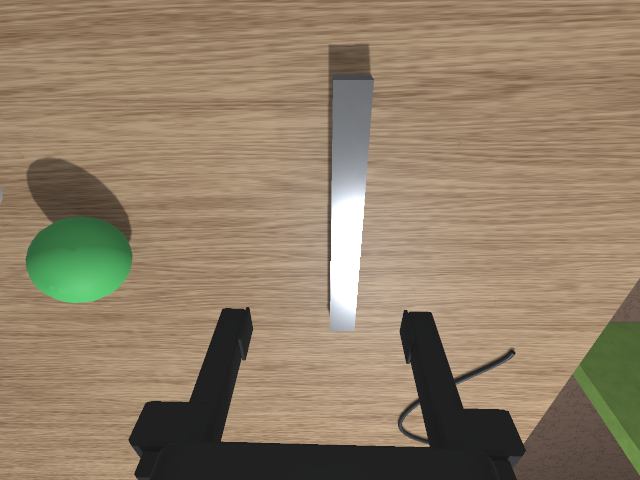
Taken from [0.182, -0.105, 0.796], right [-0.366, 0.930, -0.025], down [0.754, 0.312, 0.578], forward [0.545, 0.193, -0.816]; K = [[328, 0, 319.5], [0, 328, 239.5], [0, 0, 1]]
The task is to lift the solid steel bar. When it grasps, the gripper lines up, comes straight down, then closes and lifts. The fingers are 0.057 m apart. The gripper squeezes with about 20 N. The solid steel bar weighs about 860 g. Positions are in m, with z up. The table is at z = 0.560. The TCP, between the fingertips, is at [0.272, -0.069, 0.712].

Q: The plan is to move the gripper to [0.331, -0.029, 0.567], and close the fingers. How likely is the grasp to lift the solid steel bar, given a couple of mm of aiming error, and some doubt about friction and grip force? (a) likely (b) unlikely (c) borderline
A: a

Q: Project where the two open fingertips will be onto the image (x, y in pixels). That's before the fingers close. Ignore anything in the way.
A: [312, 243] and [378, 244]

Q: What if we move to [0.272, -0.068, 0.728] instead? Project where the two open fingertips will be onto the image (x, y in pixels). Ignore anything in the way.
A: [247, 356] and [414, 359]

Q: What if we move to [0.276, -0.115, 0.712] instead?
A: [126, 291] and [283, 294]

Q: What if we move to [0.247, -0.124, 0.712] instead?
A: [99, 220] and [283, 223]

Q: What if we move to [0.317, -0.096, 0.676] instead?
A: [195, 305] and [302, 306]

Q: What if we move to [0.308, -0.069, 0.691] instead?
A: [241, 330] and [357, 332]

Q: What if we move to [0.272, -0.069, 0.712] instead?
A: [251, 317] and [401, 319]

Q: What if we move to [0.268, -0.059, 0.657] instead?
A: [293, 236] and [404, 237]

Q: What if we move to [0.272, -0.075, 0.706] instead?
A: [241, 302] and [386, 304]
